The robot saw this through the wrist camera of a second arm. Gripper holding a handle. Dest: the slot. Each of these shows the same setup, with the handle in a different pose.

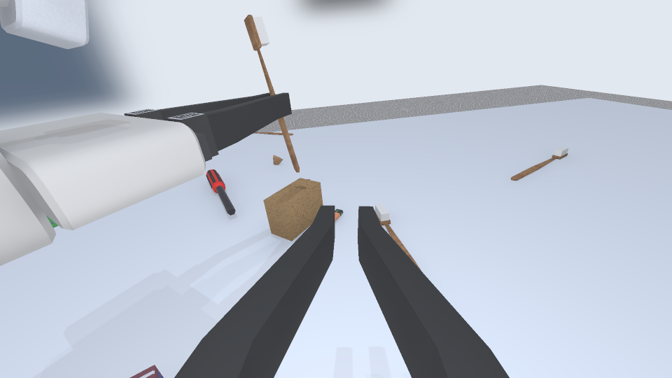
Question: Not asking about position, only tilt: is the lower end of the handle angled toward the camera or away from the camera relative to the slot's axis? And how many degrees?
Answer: toward, 9°
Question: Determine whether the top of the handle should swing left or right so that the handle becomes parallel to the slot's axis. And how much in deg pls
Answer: right, 9°
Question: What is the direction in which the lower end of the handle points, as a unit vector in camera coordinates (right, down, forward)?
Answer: [0.25, 0.90, 0.35]

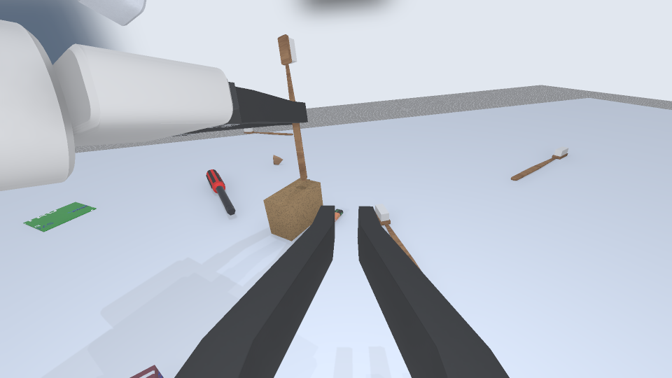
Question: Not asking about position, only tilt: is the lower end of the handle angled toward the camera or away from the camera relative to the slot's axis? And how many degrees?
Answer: toward, 17°
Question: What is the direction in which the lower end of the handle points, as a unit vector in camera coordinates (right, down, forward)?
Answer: [0.12, 0.97, 0.20]

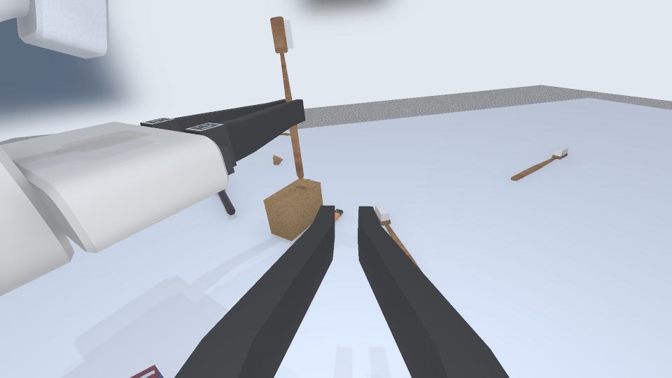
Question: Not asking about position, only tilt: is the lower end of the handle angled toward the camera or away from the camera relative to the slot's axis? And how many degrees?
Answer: 0°
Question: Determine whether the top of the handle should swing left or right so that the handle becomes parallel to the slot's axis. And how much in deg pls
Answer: 0°
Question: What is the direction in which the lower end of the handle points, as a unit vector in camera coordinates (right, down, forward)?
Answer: [0.07, 0.88, 0.47]

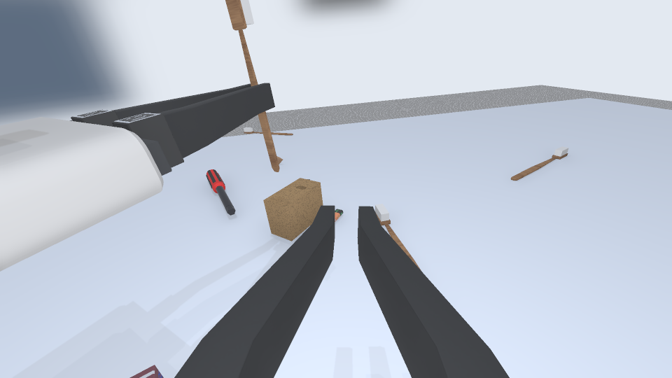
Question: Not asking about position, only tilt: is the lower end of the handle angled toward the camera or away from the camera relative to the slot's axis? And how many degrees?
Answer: away, 2°
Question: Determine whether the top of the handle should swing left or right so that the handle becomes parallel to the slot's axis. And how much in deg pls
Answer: right, 3°
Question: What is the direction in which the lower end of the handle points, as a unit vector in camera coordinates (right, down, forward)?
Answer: [0.11, 0.85, 0.51]

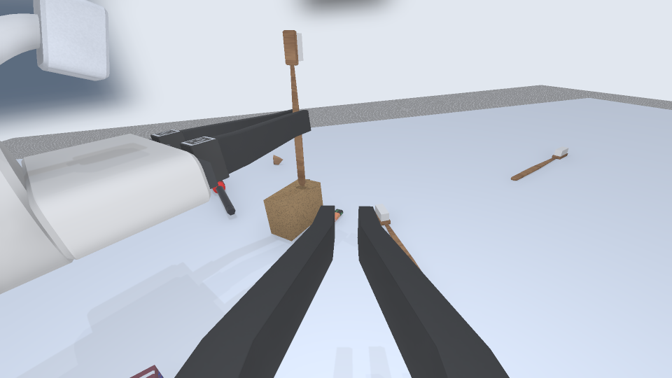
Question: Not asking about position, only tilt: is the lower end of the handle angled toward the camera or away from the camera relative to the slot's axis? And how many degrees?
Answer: away, 3°
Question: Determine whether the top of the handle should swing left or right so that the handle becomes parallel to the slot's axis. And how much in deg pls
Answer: left, 4°
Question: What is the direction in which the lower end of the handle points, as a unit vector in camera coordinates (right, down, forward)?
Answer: [0.00, 0.86, 0.51]

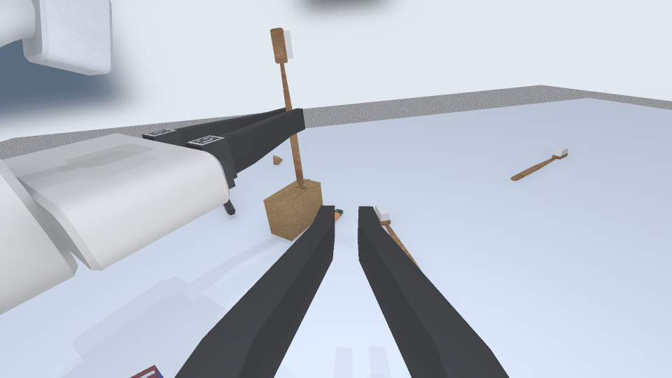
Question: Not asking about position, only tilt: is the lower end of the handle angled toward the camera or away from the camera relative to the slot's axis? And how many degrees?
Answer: 0°
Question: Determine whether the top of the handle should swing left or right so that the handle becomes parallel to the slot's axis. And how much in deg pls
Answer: 0°
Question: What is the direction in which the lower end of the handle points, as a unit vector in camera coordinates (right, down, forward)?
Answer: [0.07, 0.88, 0.47]

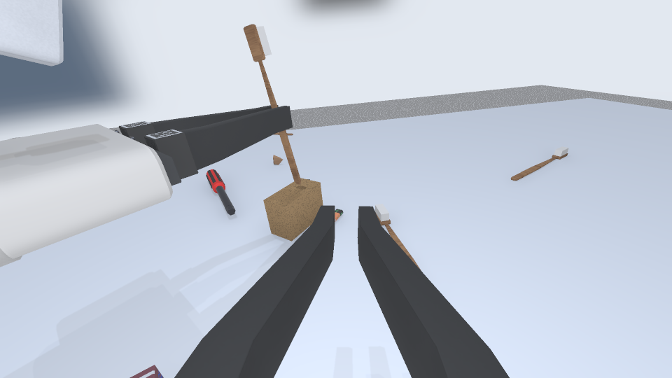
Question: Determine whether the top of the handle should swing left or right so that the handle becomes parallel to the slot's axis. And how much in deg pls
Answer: right, 7°
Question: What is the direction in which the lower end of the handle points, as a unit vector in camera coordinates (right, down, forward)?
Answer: [0.20, 0.86, 0.48]

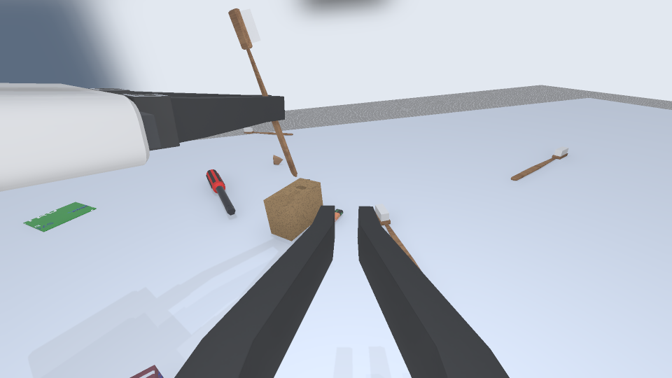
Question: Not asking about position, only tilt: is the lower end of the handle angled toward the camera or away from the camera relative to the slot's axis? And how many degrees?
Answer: away, 5°
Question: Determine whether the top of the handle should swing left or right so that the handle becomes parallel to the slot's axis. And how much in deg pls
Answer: right, 10°
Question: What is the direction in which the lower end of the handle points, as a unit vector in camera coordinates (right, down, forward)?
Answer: [0.22, 0.80, 0.56]
